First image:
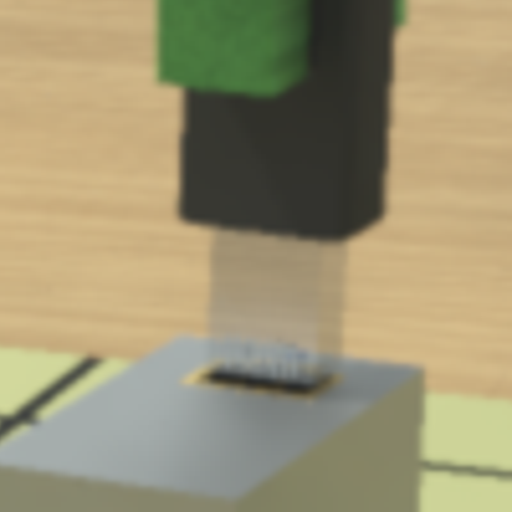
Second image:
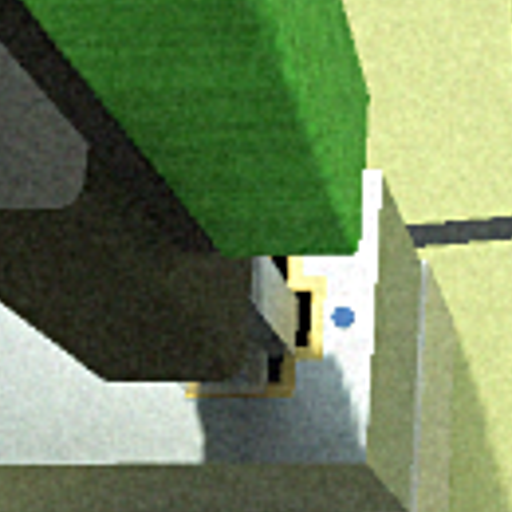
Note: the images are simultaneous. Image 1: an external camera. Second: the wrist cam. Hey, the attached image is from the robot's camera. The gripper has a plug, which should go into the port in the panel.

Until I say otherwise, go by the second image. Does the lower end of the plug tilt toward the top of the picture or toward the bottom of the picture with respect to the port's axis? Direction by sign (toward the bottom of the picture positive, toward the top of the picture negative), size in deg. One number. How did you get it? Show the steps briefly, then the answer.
Lower end at (232, 328)
30 mm back along its center line: (110, 190)
If it were straight, that would be at (103, 184)
The difference has a component of 6.1 px toward the bottom of the picture
At about 14.1 px/mm, that's 6.1 / 14.1 = 0.4 mm
Its top leans asin(0.4 / 30) = 1° that way, so its lower end points toward the top of the picture
=> -1
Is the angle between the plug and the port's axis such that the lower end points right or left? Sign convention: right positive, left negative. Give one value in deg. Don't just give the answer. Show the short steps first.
Lower end at (232, 328)
30 mm back along its center line: (110, 190)
If it were straight, that would be at (103, 184)
The difference has a component of 7.7 px right
At about 15.1 px/mm, that's 7.7 / 15.1 = 0.5 mm
Its top leans asin(0.5 / 30) = 1° that way, so its lower end points left
=> -1
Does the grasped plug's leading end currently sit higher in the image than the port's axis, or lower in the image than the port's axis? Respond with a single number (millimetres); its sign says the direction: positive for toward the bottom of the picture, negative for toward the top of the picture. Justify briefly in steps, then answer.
Lower end at (232, 328), port at (246, 318)
Gap along the axis ≈ 1.3 mm
Pushed straight in, it lands at (237, 333)
Its miss has a component of 14.5 px toward the bottom of the picture
Scale that way ≈ 11.02 px/mm
Offset = 14.5 / 11.02 = 1.3 mm
=> 1.3
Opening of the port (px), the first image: (263, 379)
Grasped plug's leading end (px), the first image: (273, 370)
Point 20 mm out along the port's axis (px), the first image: (268, 182)
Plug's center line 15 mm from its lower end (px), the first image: (280, 222)
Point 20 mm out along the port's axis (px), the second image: (171, 230)
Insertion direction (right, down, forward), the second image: [0.02, 0.30, 0.95]
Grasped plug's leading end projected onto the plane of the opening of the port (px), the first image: (272, 383)
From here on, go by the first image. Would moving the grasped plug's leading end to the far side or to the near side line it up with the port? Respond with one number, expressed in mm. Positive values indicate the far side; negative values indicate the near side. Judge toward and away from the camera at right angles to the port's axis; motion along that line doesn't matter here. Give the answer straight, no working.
1.2
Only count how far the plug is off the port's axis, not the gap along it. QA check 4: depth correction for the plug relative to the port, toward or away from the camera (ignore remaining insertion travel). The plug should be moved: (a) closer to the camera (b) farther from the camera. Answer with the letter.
b
